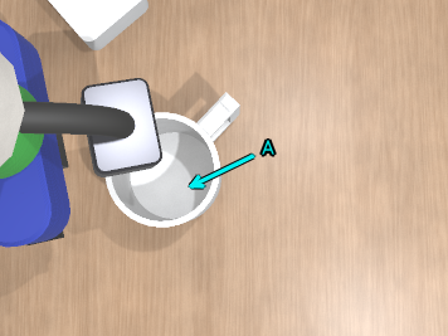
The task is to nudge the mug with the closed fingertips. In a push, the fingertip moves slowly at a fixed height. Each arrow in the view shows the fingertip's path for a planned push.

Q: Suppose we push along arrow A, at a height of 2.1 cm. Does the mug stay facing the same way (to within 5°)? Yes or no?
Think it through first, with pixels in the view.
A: The push goes from (252, 156) to (191, 185).
In the view, it goes mostly left.
The center of mass is at (176, 166).
The push's line passes below the center of mass.
Pushing left, below the center of mass, turns it clockwise.
Answer: No
